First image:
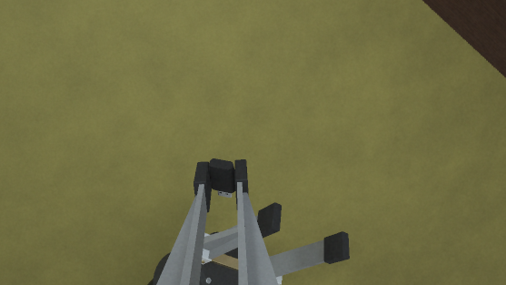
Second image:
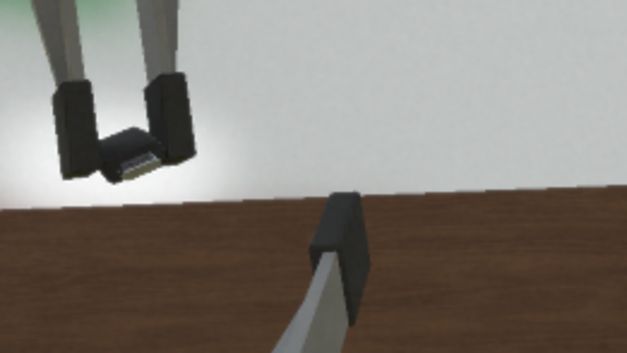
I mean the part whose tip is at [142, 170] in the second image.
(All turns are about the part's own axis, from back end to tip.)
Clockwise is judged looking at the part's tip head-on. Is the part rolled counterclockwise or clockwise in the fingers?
Counterclockwise
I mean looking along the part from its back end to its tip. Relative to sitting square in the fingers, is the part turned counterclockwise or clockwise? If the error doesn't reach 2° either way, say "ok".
Clockwise
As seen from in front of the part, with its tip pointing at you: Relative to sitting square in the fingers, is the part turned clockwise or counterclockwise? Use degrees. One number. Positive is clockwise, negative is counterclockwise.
-17
